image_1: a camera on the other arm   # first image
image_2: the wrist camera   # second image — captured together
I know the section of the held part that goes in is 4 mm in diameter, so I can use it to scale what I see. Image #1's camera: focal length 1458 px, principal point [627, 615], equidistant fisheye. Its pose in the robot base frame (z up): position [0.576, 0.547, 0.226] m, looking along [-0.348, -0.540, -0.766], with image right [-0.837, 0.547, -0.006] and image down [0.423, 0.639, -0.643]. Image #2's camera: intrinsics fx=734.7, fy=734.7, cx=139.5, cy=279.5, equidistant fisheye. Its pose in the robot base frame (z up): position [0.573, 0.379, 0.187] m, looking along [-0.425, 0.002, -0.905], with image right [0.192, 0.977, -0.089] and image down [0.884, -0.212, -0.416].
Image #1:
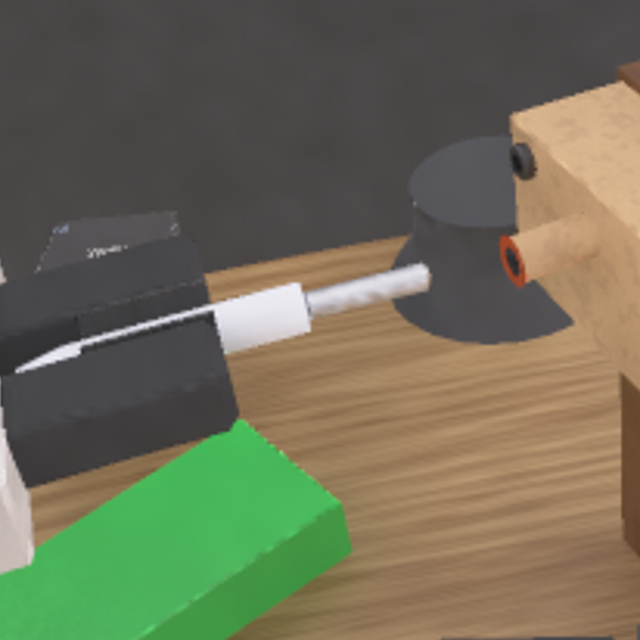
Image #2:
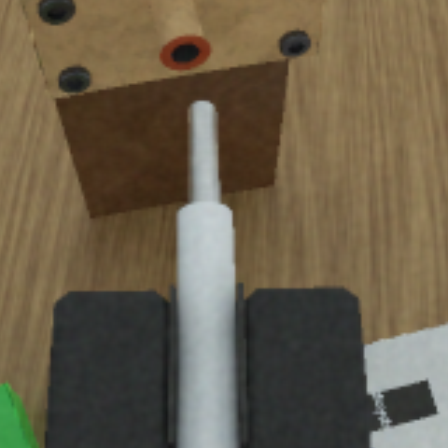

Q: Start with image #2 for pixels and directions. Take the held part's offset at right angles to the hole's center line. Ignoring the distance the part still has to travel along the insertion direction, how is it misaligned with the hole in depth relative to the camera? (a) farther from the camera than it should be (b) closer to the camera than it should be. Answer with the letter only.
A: b
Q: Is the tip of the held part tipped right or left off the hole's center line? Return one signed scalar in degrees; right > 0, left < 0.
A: 10
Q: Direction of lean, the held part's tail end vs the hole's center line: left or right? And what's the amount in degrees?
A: Left, 10°
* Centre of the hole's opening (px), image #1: [512, 261]
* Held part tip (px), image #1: [428, 275]
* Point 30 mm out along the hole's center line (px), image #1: [321, 332]
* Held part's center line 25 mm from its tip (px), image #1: [255, 319]
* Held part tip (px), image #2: [202, 106]
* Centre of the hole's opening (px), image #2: [185, 53]
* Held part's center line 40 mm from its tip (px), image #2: [207, 378]
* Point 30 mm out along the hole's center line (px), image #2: [227, 216]
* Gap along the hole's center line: 13 mm
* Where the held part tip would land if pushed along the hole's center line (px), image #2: [184, 41]
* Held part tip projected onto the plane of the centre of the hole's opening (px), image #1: [511, 245]
